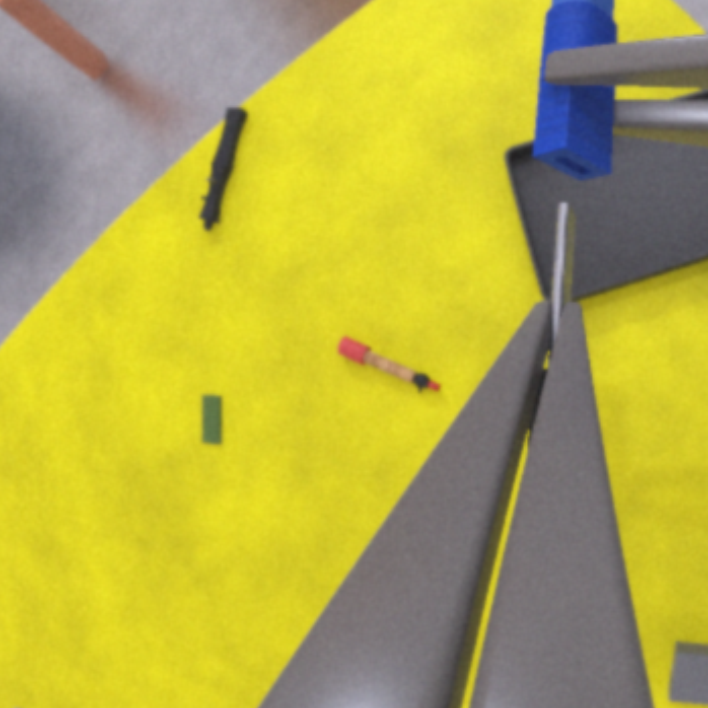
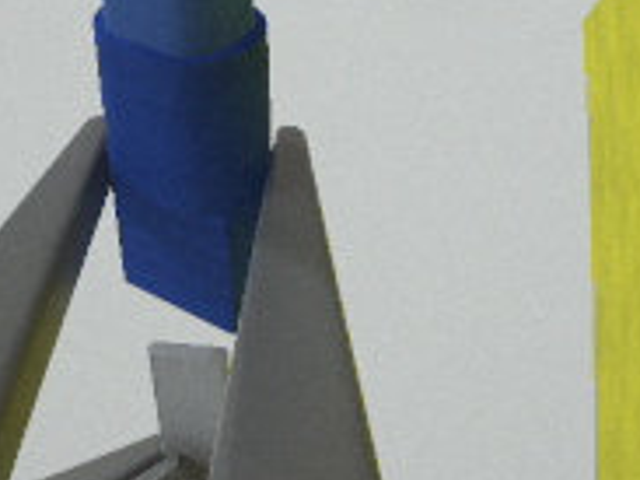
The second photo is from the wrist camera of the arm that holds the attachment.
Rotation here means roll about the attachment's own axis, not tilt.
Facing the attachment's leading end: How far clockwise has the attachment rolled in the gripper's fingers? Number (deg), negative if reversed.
-29
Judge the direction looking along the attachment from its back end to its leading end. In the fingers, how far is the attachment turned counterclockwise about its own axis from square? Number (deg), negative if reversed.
-29
